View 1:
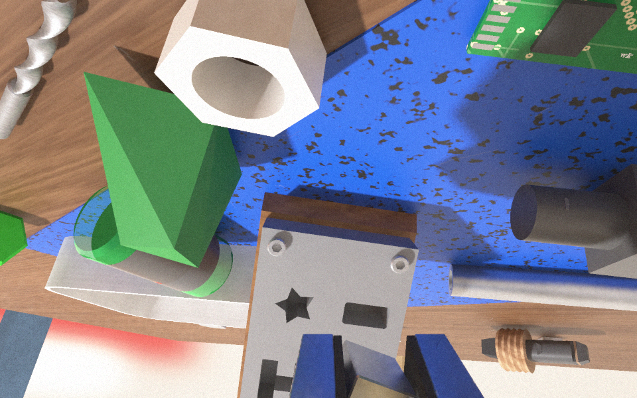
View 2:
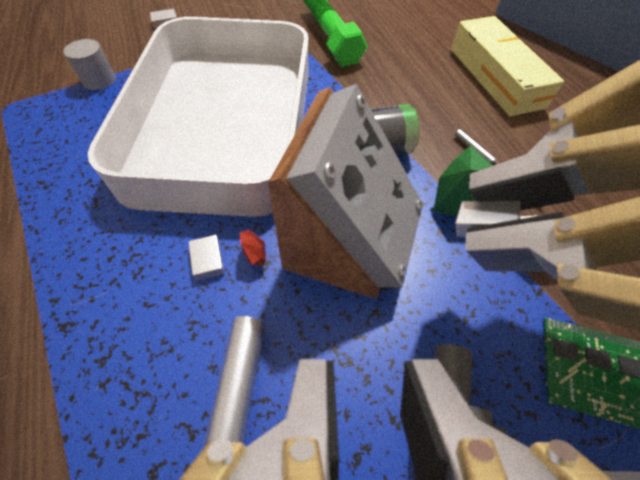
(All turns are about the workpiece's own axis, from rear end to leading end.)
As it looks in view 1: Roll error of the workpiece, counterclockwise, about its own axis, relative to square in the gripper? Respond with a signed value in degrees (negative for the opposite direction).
-22
